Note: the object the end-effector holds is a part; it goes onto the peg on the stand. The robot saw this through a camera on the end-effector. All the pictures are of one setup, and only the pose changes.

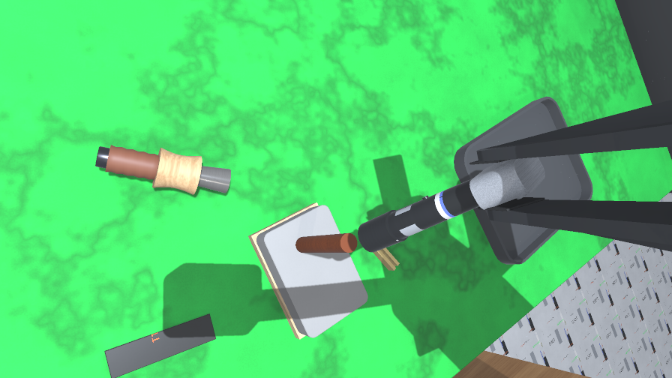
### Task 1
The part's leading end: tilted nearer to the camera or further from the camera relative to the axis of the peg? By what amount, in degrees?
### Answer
14° nearer

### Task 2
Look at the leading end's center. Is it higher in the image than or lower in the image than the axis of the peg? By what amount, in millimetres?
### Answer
2 mm higher

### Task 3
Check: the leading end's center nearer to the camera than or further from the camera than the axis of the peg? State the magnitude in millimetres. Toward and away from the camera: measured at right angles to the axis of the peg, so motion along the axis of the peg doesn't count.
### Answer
1 mm nearer

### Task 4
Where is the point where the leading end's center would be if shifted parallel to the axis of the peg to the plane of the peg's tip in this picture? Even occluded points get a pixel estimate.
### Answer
(347, 238)

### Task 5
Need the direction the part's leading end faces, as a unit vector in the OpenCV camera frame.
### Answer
[-0.64, 0.37, 0.68]

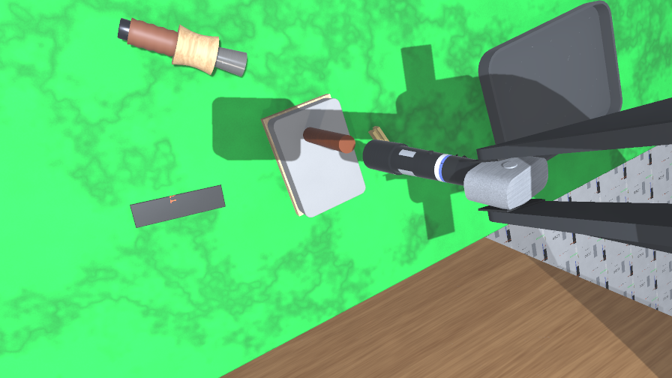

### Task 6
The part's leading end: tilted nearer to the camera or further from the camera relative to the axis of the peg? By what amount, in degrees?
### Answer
12° nearer

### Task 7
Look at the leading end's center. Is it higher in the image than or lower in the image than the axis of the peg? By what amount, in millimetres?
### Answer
1 mm lower

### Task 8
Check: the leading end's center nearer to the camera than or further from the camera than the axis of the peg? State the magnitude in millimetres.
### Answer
1 mm further

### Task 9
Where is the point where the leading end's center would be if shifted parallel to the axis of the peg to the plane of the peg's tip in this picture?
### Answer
(347, 147)

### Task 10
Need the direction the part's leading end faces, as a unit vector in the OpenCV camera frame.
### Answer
[-0.58, -0.19, 0.79]

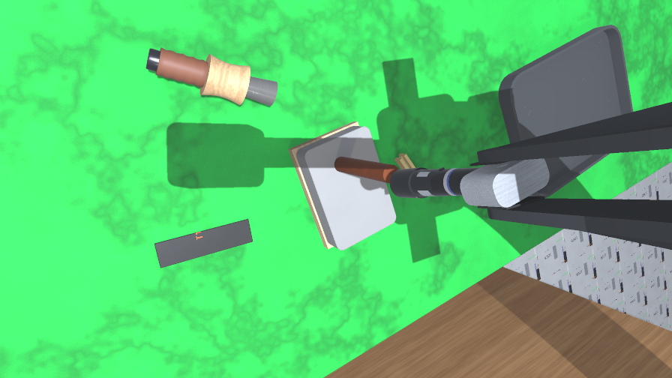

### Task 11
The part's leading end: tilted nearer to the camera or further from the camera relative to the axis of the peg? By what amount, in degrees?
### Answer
7° further

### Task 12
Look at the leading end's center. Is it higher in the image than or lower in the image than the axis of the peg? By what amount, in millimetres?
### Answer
4 mm lower

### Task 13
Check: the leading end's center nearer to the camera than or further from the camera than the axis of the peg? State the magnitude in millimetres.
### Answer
2 mm further

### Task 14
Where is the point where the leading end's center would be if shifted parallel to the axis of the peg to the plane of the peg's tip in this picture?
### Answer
(392, 181)

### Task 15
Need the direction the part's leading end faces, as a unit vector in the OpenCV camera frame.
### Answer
[-0.36, 0.00, 0.93]

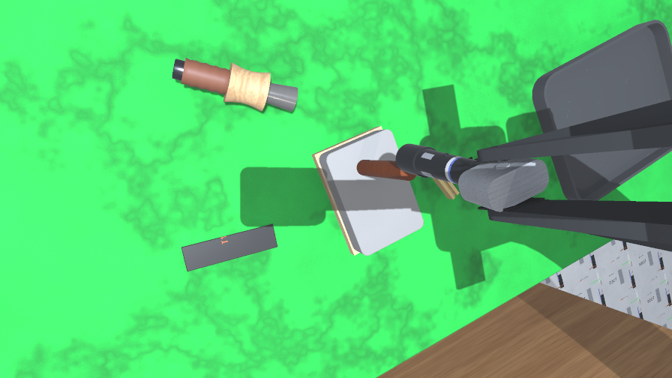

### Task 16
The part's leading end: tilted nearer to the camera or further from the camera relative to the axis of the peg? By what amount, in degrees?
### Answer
1° further

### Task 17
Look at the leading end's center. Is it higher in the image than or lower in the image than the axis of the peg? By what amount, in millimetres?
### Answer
7 mm higher

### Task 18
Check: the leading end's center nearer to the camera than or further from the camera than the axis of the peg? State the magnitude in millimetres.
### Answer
1 mm nearer

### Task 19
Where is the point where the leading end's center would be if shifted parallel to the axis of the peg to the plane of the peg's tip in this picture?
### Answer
(407, 157)

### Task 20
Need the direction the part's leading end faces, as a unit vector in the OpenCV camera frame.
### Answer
[-0.31, -0.18, 0.93]

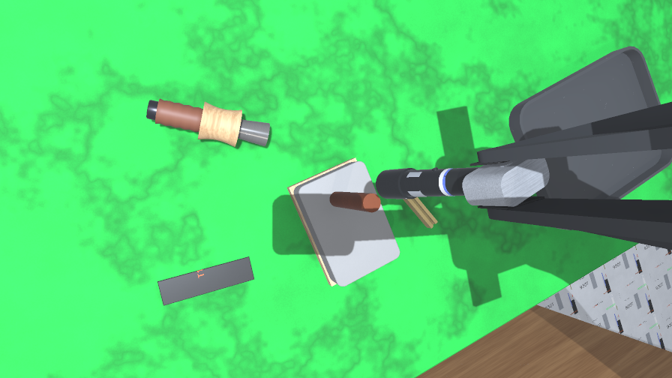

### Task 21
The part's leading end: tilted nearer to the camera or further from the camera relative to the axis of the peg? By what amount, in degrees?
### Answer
10° nearer

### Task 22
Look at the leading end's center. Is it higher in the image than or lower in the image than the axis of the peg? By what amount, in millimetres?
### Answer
10 mm higher

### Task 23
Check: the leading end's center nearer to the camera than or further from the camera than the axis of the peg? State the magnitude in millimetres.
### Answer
3 mm further

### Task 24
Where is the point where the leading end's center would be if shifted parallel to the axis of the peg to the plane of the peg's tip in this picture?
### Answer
(378, 184)

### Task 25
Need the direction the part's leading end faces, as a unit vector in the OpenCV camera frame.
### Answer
[-0.48, 0.01, 0.88]

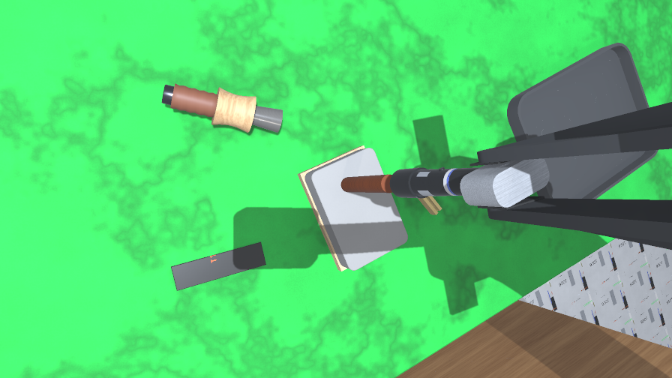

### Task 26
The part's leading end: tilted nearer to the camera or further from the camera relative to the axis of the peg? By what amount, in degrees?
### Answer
0°

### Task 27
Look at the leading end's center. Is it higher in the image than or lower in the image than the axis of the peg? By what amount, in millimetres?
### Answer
0 mm

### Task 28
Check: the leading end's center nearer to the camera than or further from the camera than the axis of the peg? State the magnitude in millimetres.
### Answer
0 mm

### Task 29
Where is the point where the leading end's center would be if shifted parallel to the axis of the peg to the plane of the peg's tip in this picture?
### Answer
(389, 183)

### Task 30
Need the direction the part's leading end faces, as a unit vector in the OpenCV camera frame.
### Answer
[-0.36, 0.00, 0.93]

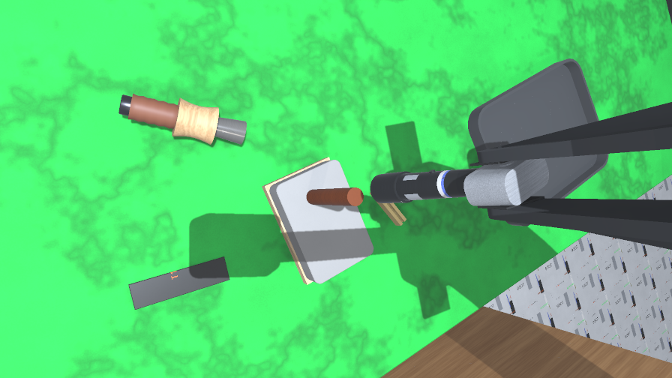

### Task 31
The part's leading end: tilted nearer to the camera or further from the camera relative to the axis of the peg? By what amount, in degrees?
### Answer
6° nearer

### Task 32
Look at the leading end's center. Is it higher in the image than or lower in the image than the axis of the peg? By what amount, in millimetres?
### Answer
4 mm higher

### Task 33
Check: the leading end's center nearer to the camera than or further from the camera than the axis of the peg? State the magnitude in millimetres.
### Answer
3 mm further

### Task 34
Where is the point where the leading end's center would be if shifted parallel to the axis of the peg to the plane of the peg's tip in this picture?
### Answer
(360, 189)

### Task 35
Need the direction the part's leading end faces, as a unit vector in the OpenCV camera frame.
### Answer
[-0.52, 0.04, 0.85]

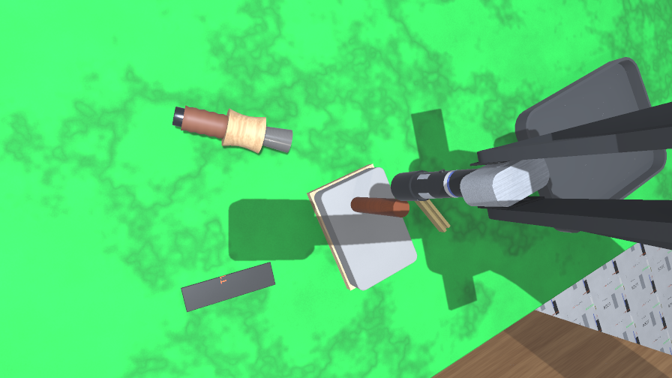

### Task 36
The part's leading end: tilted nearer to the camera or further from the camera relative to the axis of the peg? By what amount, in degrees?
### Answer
0°

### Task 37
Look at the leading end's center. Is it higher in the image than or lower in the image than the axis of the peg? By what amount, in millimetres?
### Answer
11 mm higher

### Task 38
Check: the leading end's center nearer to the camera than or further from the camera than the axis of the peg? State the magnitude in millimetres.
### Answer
6 mm nearer

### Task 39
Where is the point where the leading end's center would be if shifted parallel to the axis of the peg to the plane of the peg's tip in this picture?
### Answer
(392, 187)

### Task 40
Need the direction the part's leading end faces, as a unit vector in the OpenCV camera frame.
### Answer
[-0.35, 0.02, 0.94]
